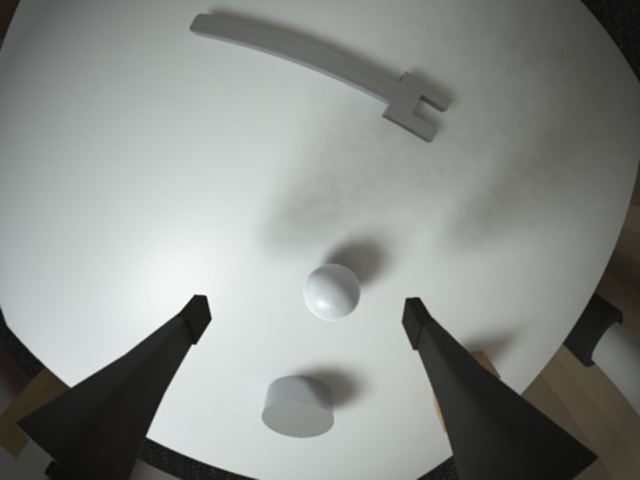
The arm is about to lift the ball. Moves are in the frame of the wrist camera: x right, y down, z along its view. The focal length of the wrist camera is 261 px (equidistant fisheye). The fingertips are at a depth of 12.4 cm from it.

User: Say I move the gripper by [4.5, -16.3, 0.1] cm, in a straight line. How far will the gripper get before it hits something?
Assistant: About 11.7 cm
